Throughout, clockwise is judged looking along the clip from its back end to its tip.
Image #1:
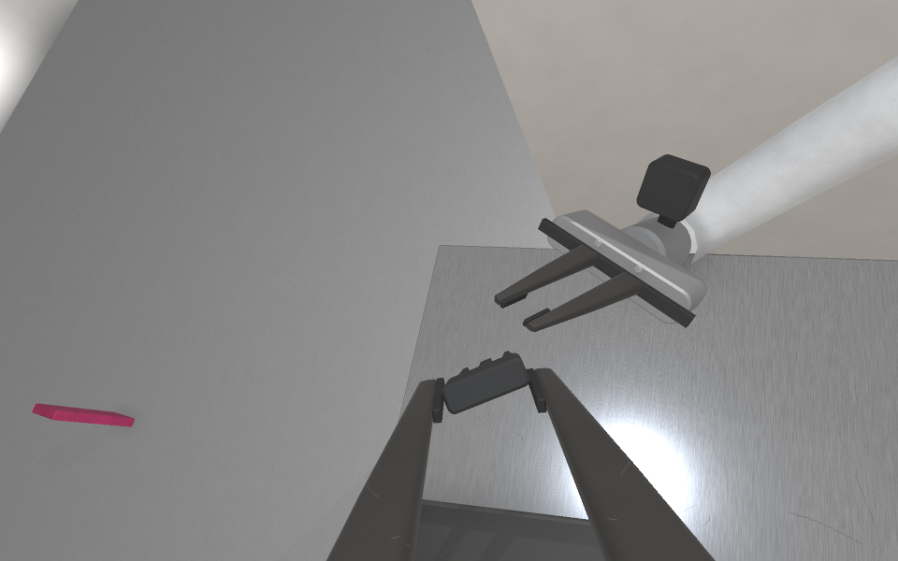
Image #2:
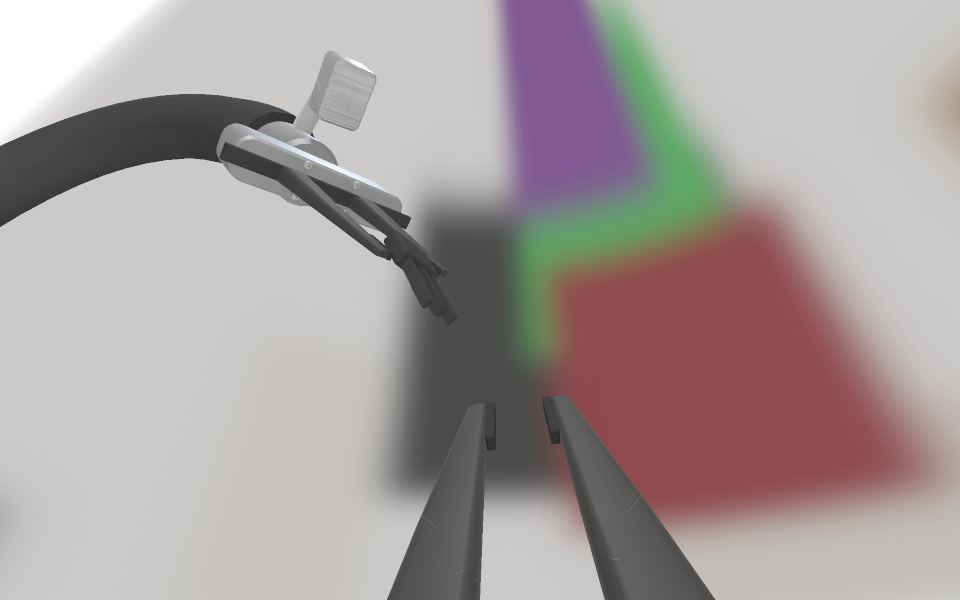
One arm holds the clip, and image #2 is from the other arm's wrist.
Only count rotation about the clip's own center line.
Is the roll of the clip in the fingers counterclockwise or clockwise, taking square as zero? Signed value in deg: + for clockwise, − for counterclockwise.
-16
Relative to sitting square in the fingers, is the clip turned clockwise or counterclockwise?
Counterclockwise
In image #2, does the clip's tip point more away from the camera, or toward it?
Toward
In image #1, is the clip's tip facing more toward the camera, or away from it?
Away
